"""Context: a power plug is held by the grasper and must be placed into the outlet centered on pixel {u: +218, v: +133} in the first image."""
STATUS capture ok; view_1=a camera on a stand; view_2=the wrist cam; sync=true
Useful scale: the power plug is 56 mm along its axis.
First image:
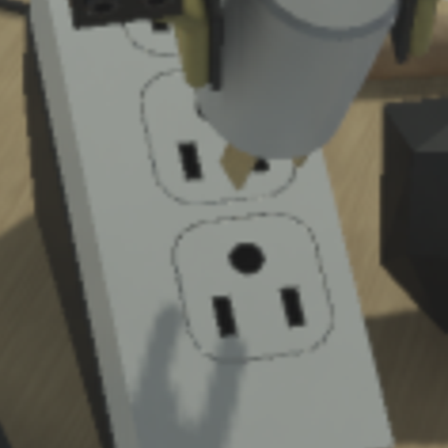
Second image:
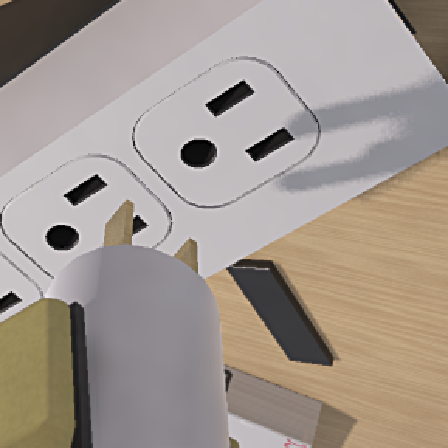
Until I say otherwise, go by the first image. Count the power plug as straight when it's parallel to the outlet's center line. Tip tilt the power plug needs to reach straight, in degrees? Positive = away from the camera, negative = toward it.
+3.1°

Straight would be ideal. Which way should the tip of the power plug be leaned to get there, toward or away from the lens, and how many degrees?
Away from the lens, 3.1°

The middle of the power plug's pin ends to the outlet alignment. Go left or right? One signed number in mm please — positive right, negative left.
-5

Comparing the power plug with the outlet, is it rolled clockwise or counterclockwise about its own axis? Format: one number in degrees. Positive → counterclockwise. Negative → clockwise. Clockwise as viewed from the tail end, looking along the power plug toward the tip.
17.9

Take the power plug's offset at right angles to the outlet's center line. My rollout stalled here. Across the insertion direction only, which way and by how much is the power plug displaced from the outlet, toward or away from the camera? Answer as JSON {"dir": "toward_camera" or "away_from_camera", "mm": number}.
{"dir": "toward_camera", "mm": 11}

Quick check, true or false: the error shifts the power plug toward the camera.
True
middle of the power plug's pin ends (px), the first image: (247, 142)
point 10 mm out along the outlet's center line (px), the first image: (222, 106)
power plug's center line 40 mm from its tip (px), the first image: (301, 19)
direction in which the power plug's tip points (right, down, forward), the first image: [-0.35, 0.42, 0.84]
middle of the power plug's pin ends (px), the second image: (133, 251)
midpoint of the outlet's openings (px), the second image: (85, 223)
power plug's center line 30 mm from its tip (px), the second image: (125, 380)
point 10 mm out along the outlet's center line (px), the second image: (85, 259)
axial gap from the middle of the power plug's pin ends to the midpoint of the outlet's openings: 17 mm
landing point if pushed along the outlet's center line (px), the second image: (129, 188)
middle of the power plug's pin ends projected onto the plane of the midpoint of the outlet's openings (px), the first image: (238, 187)
